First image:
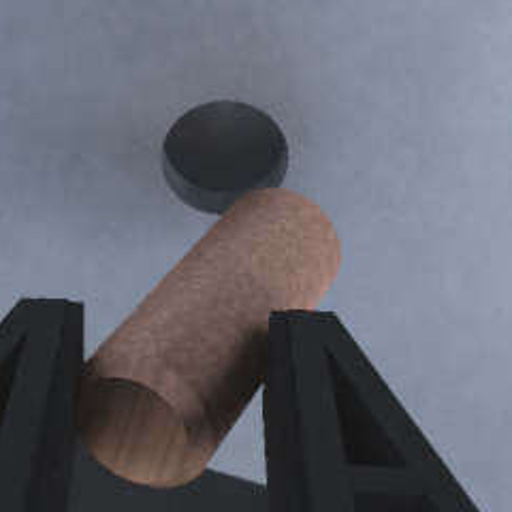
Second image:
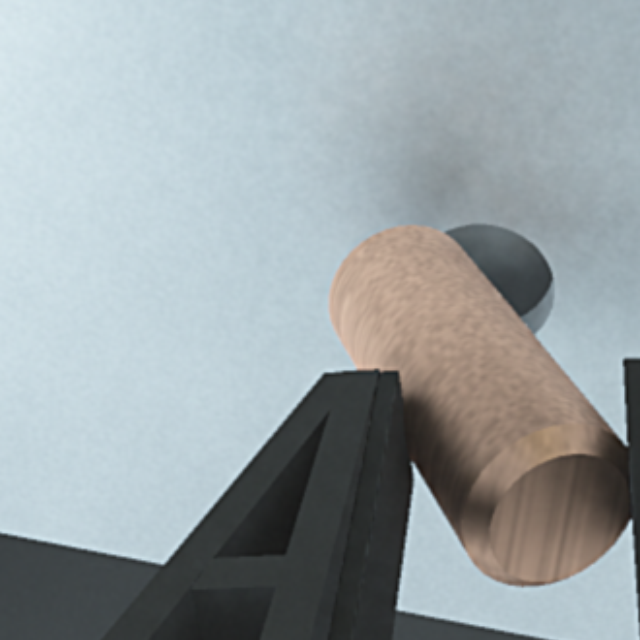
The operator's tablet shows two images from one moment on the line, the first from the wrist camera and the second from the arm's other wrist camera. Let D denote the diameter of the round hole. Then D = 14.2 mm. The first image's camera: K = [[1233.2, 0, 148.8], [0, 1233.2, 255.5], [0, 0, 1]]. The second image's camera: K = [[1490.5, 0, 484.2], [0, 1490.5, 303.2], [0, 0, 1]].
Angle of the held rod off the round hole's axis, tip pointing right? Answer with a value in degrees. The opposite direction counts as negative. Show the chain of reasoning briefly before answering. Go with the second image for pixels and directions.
Tip at [396, 287]
30 mm back along its center line: [521, 464]
If it were straight, that would be at [357, 485]
The difference has a component of 159.6 px right
At about 13.75 px/mm, that's 159.6 / 13.75 = 11.6 mm
Its rear end leans asin(11.6 / 30) = 23° that way, so its tip points left
=> -23
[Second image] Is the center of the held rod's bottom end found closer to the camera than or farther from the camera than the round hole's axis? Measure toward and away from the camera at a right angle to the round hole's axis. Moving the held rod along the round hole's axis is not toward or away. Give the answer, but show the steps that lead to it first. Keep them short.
The second image: tip at [396, 287], round hole at [481, 290]
The first image: tip at [285, 239], round hole at [224, 159]
Let g be the gap along the axis, d the offset away from the second image's camera, and s the offset to the right in the second image
s ≈ -7.8 mm
In the second image it looks 0.5 mm out along the axis: 0.48 g + 0.88 d + 0.05 s = 0.5
In the first image it looks 8.8 mm out along the axis: 0.44 g - 0.86 d - 0.27 s = 8.8
Solving: g = 8.3 mm, d = -3.5 mm
=> closer
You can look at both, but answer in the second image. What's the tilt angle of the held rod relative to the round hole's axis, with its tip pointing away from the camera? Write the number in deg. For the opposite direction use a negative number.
+5
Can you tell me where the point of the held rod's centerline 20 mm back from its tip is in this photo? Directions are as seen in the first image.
[211, 330]
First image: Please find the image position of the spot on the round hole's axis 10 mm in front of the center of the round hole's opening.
[225, 202]
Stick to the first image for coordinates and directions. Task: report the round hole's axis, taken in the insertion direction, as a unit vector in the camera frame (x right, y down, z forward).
[0.04, -0.51, 0.86]
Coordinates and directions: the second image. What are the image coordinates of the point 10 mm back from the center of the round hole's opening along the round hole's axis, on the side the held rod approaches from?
[475, 343]
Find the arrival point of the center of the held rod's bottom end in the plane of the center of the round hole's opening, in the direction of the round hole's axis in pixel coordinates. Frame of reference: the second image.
[405, 246]
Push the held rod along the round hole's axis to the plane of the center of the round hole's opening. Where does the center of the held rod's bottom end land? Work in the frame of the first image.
[281, 203]
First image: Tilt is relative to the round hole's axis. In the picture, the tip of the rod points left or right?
right
